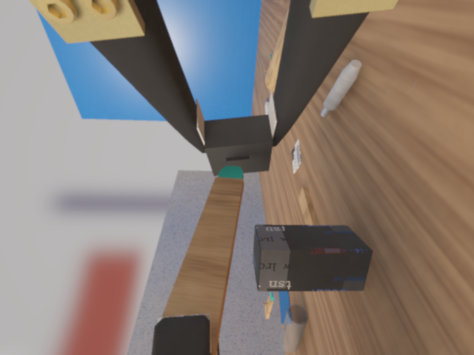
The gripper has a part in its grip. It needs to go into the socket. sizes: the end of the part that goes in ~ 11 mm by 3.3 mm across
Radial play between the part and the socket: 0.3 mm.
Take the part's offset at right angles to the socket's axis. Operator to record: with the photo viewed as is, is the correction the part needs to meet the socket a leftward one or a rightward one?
Rightward
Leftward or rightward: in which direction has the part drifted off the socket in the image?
Leftward
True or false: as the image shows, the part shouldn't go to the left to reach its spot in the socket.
True
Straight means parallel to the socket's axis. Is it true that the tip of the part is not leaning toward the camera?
Yes
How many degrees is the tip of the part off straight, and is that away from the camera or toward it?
17°, away from the camera
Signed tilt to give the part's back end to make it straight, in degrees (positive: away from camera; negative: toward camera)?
+17°
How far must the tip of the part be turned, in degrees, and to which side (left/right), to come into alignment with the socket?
14 degrees, left
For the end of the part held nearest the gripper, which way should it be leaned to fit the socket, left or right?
right
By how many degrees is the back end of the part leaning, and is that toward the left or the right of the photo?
14°, toward the left.
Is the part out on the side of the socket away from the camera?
No
